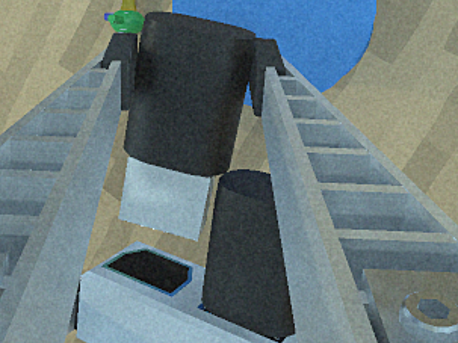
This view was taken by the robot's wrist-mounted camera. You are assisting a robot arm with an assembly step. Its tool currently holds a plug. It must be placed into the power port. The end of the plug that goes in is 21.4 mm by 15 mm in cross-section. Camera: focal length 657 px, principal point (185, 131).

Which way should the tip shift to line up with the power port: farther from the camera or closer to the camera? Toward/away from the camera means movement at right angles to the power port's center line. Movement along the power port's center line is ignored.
Farther

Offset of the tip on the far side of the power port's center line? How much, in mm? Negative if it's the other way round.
-6.8

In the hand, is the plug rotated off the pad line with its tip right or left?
Left

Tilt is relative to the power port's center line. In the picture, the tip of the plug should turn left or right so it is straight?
right

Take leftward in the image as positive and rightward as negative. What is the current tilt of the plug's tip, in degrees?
4°

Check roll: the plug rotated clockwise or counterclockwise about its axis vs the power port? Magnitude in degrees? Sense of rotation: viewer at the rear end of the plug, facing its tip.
17 degrees counterclockwise

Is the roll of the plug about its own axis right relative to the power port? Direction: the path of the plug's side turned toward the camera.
Yes

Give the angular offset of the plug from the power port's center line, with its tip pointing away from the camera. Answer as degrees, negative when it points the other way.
2

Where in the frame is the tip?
(165, 218)

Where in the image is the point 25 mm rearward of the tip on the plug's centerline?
(181, 131)

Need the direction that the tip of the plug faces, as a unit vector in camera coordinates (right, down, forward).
[-0.17, 0.93, 0.34]

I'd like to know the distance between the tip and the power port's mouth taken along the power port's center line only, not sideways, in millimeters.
19.5

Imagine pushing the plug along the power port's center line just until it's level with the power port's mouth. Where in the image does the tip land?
(158, 282)

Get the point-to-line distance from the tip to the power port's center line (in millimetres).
7.0
